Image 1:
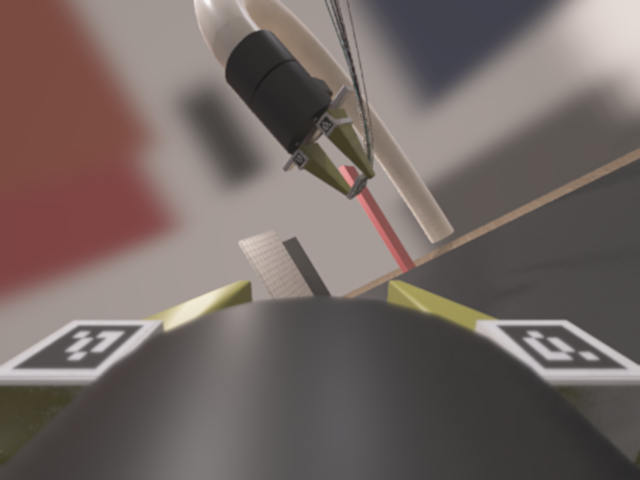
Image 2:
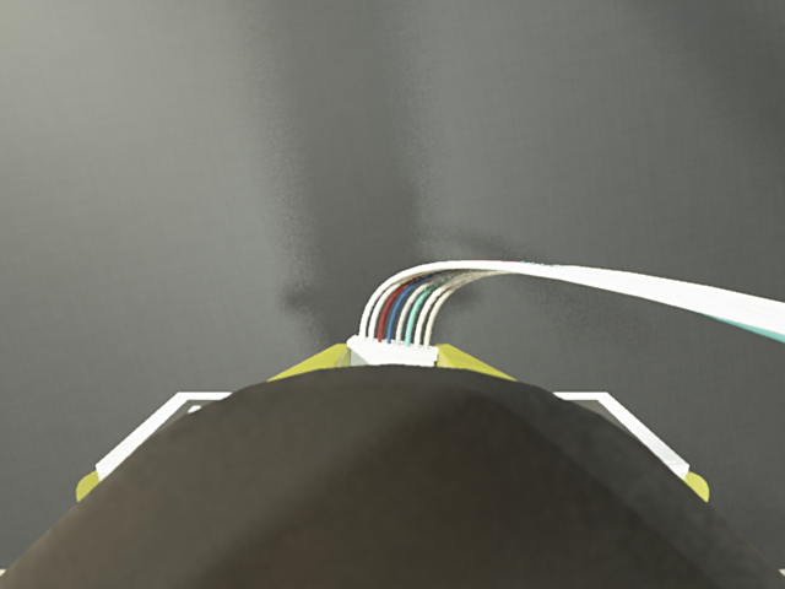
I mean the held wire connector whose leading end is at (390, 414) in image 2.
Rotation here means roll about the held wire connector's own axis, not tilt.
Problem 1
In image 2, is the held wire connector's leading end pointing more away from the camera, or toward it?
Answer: Away
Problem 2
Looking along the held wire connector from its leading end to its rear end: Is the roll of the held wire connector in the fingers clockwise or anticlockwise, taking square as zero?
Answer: Anticlockwise
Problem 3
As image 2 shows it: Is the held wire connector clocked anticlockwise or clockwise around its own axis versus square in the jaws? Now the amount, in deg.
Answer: 16 degrees clockwise
